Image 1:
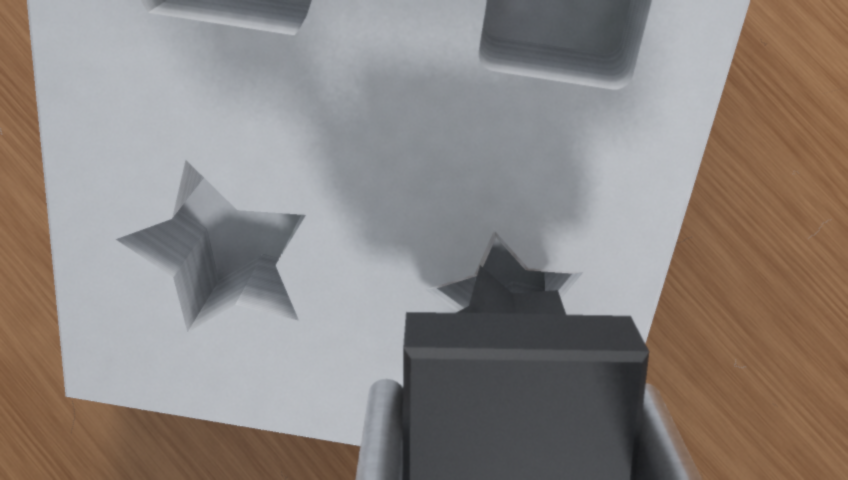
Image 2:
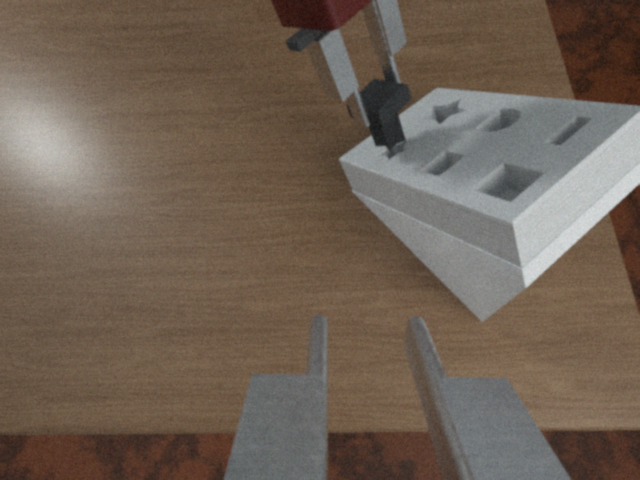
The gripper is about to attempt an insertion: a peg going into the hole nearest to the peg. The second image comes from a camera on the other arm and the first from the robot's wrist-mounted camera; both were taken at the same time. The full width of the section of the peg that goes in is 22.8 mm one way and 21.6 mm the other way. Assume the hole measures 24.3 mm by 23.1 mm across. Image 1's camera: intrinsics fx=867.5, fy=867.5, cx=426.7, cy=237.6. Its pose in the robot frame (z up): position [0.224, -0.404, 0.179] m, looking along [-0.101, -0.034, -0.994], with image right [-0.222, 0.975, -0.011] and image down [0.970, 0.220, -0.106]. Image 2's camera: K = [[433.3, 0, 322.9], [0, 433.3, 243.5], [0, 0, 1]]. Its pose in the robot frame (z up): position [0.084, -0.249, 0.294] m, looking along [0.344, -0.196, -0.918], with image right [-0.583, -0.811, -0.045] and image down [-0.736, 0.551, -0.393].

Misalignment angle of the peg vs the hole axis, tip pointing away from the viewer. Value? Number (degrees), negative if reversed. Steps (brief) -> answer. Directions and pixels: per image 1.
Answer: Tip at (499, 326)
30 mm back along its center line: (514, 418)
If it were straight, that would be at (493, 446)
The difference has a component of 26.4 px toward the viewer
At about 5.51 px/mm, that's 26.4 / 5.51 = 4.8 mm
Its rear end leans asin(4.8 / 30) = 9° that way, so its tip points away from the viewer
Answer: +9

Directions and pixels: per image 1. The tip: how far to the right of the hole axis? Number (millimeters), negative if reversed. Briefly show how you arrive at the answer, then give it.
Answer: Tip at (499, 326), hole at (506, 302)
Gap along the axis ≈ 6.9 mm
Pushed straight in, it lands at (500, 305)
Its miss has a component of 6.4 px to the left
Scale that way ≈ 5.62 px/mm
Offset = 6.4 / 5.62 = 1.1 mm
Answer: -1.1

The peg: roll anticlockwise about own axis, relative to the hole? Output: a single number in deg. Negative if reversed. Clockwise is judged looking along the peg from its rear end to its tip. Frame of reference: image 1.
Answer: +7

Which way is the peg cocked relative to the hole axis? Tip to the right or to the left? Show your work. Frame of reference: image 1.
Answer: Tip at (499, 326)
30 mm back along its center line: (514, 418)
If it were straight, that would be at (493, 446)
The difference has a component of 19.5 px to the right
At about 7.16 px/mm, that's 19.5 / 7.16 = 2.7 mm
Its rear end leans asin(2.7 / 30) = 5° that way, so its tip points to the left
Answer: left

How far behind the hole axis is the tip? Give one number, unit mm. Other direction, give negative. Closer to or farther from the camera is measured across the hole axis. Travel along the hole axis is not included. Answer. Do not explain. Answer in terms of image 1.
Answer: +0.6

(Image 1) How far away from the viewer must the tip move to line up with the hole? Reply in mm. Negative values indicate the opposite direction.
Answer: -0.6
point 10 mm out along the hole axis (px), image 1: (505, 334)
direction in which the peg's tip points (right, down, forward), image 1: [0.01, -0.33, 0.94]
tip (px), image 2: (390, 140)
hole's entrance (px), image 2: (393, 149)
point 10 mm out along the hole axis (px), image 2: (389, 137)
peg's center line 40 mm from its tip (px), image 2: (375, 93)
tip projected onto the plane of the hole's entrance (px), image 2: (393, 148)
